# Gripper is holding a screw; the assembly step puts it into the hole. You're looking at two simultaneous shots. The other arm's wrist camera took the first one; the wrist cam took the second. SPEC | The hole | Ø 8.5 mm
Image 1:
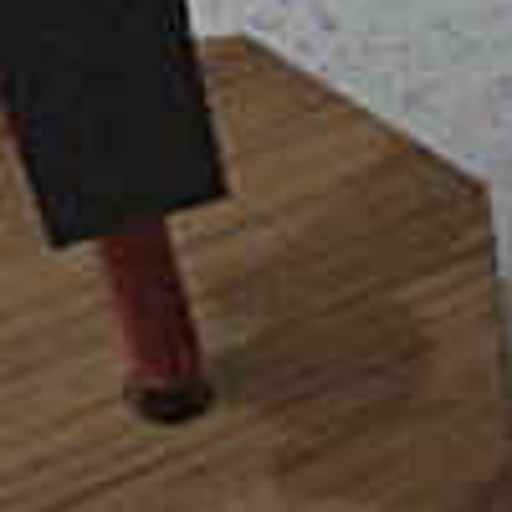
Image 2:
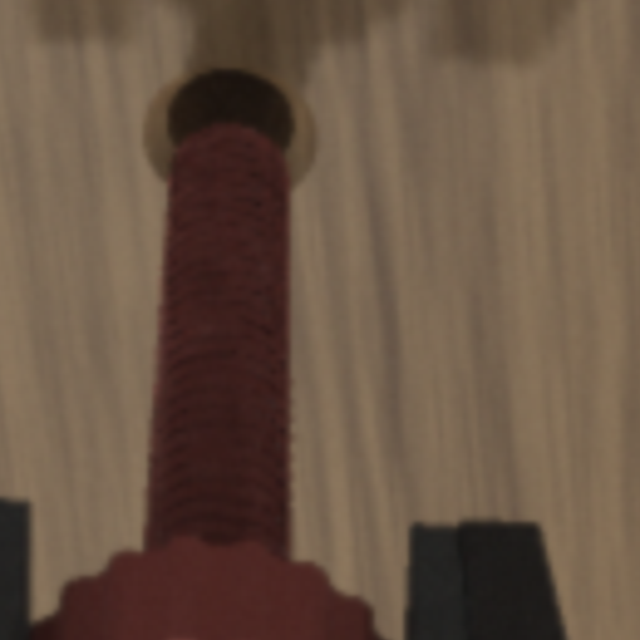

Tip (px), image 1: [168, 363]
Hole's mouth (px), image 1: [175, 385]
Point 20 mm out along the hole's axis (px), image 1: [138, 262]
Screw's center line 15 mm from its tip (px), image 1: [141, 270]
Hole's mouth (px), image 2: [230, 137]
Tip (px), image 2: [228, 173]
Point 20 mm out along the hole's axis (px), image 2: [223, 352]
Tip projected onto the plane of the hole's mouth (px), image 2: [230, 137]
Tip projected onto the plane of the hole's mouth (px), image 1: [175, 385]

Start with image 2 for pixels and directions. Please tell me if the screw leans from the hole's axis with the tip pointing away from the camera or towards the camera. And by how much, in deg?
0°

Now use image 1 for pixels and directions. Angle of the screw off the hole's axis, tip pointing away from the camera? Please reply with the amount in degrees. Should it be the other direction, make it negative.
0

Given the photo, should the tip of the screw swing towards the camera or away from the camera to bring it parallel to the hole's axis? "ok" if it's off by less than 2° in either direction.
ok
